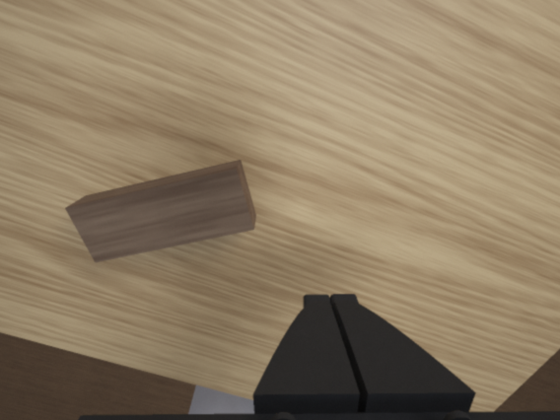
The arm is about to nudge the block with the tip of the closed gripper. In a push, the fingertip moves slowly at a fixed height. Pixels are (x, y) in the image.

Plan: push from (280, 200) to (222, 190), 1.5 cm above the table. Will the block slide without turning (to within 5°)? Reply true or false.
false
